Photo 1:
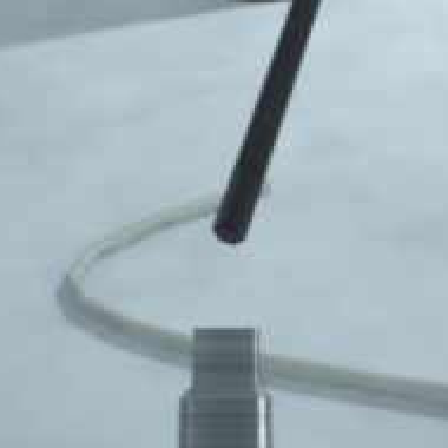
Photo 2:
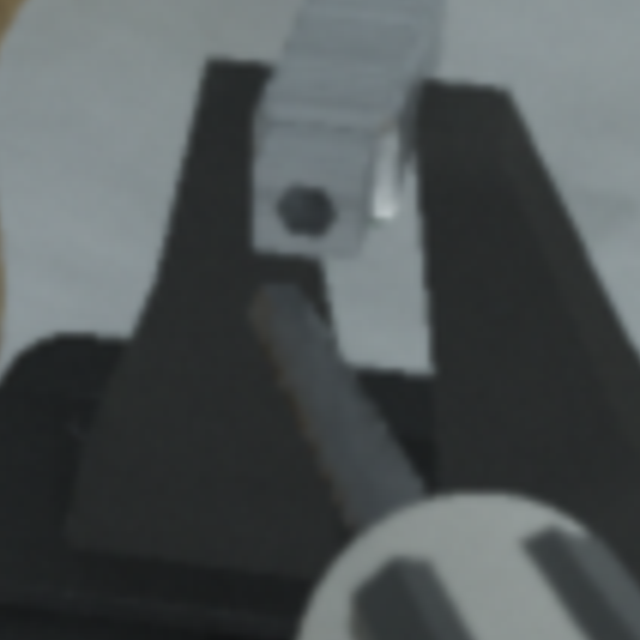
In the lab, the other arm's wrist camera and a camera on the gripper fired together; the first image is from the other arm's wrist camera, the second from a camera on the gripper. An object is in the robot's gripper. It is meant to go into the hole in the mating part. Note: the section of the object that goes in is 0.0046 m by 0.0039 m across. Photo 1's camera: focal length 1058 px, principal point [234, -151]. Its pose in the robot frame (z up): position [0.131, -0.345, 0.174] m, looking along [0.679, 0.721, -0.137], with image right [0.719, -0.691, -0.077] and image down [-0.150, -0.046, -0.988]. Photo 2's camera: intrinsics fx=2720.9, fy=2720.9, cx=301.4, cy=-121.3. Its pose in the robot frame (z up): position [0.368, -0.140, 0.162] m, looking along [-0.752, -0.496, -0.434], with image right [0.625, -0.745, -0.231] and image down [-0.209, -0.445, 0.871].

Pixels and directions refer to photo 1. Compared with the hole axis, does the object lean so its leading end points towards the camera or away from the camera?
Towards
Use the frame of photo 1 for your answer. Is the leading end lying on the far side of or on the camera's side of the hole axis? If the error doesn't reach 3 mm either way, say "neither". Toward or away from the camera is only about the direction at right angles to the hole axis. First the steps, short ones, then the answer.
Photo 1: leading end at [227, 236], hole at [226, 332]
Photo 2: leading end at [279, 310], hole at [306, 211]
Let g be the gap along the axis, d the offset away from photo 1's camera, and s the offset to the right in photo 1
s ≈ 0.1 mm
In photo 1 it looks 11.3 mm out along the axis: 0.99 g - 0.13 d = 11.3
In photo 2 it looks 7.2 mm out along the axis: 0.52 g - 0.82 d - 0.25 s = 7.2
Solving: g = 11.2 mm, d = -1.7 mm
Final answer: neither
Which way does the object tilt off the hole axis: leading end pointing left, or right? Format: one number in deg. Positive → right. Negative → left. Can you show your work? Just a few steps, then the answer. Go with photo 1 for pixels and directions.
Leading end at [227, 236]
30 mm back along its center line: [284, 66]
If it were straight, that would be at [229, 20]
The difference has a component of 56.8 px right
At about 6.75 px/mm, that's 56.8 / 6.75 = 8.4 mm
Its back end leans asin(8.4 / 30) = 16° that way, so its leading end points left
Final answer: -16
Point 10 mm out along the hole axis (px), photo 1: [226, 248]
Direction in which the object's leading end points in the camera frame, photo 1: [-0.28, 0.58, -0.77]
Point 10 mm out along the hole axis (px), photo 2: [280, 280]
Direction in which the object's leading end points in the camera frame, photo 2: [-0.12, -0.04, 0.99]
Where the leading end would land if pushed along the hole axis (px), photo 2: [307, 233]
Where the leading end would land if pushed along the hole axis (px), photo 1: [227, 329]
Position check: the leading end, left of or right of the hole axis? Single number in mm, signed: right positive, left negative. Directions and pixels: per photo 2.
0.6
